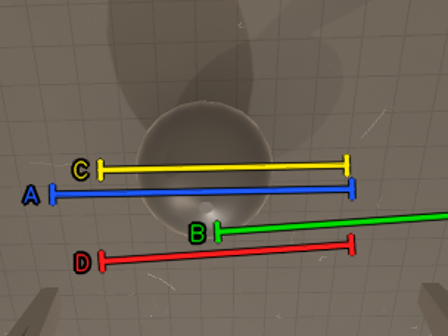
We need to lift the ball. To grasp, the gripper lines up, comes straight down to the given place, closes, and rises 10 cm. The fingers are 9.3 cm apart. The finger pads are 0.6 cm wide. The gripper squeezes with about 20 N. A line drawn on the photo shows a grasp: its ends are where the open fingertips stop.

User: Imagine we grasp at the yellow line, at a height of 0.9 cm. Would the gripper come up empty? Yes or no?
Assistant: No
